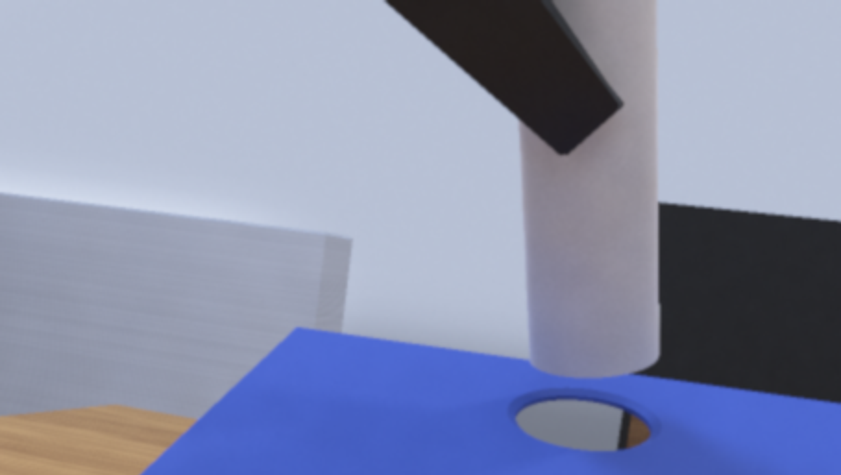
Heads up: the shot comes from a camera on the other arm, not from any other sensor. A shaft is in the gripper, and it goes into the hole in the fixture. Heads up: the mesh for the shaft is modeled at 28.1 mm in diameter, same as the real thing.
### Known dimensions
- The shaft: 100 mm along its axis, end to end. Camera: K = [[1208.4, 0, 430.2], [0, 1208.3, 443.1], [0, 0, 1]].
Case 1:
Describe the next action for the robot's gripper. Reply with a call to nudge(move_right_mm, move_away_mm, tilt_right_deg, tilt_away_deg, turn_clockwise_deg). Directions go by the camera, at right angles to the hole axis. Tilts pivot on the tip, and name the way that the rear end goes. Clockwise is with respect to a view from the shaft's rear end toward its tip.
nudge(-0.4, -4.9, 8, -1, 0)
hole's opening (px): (583, 417)
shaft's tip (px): (593, 356)
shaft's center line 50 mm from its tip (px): (587, 123)
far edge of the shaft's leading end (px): (596, 336)
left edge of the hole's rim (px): (516, 409)
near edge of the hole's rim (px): (580, 445)
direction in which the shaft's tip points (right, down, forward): [0.08, 0.92, 0.38]
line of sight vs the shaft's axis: 71.3 degrees
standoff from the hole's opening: 12.7 mm
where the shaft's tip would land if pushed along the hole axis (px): (586, 409)
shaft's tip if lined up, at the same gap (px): (590, 363)
